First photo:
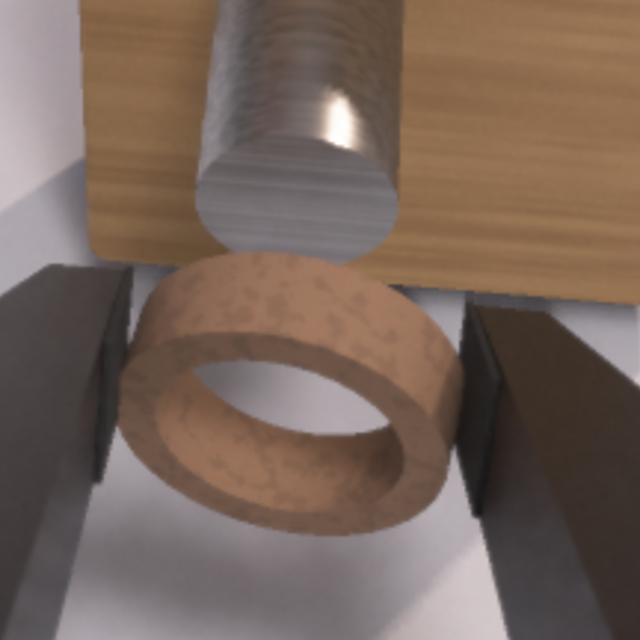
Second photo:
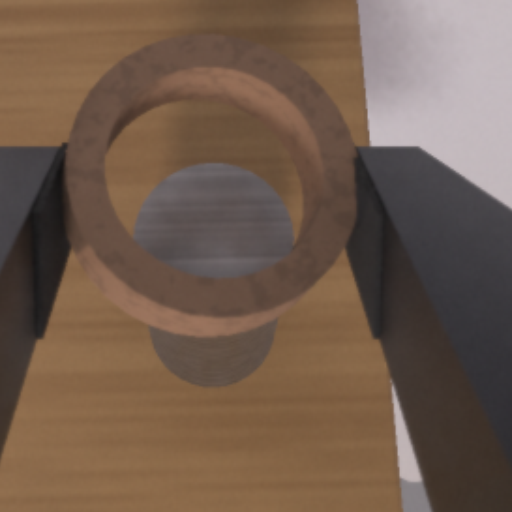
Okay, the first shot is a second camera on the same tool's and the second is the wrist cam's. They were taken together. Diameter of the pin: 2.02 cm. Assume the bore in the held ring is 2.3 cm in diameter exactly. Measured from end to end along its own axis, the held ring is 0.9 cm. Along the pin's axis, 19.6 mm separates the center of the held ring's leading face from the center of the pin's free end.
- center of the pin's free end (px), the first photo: (296, 205)
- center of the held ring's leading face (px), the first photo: (301, 360)
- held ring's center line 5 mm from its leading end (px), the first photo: (289, 403)
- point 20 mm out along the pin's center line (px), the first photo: (284, 369)
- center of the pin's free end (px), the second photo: (213, 238)
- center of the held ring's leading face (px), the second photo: (201, 196)
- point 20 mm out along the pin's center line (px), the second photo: (214, 186)
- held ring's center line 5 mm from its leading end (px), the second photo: (209, 181)
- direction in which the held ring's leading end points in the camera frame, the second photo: [-0.16, 0.43, 0.89]
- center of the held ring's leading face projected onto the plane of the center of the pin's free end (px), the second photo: (202, 246)
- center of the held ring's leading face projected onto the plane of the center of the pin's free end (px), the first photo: (311, 200)

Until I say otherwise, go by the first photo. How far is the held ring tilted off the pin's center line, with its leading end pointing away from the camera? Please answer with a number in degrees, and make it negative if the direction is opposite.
1

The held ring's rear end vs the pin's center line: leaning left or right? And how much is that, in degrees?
left, 9°

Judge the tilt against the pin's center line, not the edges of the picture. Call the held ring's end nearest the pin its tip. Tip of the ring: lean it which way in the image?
Left

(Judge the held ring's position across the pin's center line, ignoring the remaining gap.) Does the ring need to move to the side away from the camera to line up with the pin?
Yes
